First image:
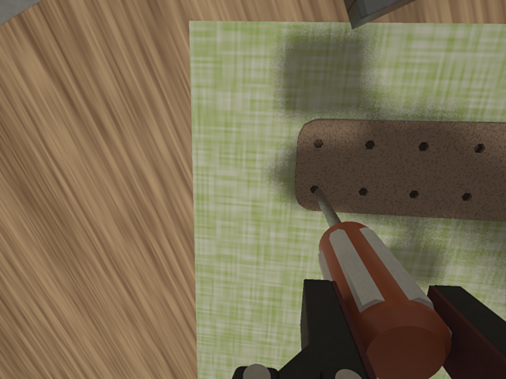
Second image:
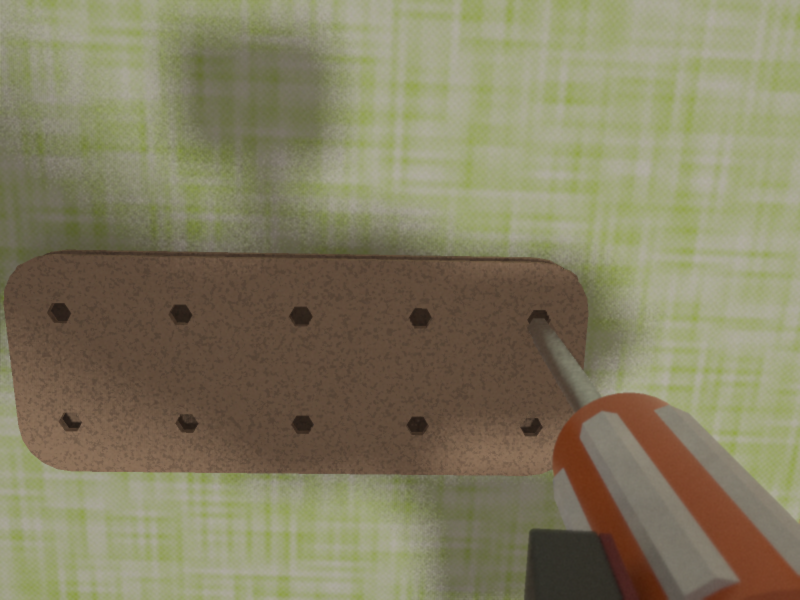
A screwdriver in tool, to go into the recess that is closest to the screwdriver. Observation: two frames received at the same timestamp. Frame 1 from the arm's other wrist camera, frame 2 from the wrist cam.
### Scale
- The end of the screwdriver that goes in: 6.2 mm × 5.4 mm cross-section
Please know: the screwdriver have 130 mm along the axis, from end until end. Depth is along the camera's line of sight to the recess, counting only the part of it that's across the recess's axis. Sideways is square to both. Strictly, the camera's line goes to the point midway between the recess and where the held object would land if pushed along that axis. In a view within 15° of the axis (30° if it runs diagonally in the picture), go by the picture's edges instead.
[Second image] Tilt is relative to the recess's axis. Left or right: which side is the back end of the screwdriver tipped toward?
Left
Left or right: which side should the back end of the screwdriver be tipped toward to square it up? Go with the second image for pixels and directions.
Right
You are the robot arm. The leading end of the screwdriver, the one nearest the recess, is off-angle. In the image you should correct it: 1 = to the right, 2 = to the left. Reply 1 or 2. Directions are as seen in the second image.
2
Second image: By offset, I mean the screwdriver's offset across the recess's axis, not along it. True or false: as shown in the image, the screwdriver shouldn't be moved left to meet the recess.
True
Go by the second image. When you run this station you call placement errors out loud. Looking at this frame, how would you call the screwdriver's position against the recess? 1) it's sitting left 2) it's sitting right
1
